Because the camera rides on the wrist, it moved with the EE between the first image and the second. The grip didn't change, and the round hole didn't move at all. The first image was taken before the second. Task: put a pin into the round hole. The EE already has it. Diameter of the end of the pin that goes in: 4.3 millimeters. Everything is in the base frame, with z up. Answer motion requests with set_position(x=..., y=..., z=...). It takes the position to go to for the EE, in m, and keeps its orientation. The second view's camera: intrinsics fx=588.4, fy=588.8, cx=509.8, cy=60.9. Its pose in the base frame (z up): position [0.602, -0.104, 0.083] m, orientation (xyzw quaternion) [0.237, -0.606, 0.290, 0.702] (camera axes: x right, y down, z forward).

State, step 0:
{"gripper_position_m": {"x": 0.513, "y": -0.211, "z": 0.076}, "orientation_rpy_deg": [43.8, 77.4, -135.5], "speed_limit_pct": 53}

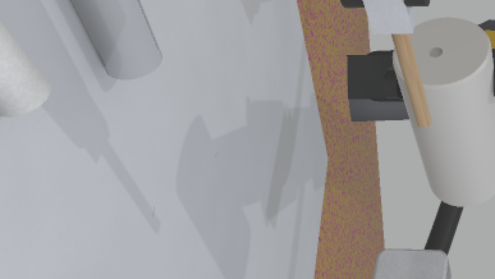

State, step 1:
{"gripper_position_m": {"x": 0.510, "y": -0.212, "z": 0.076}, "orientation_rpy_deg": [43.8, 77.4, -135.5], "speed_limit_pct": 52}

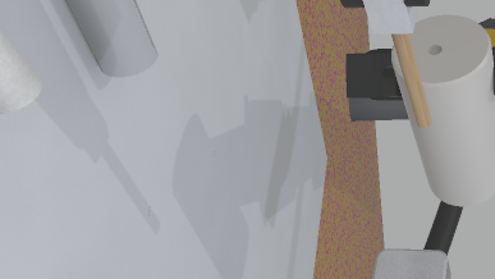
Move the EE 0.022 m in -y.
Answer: set_position(x=0.510, y=-0.234, z=0.076)
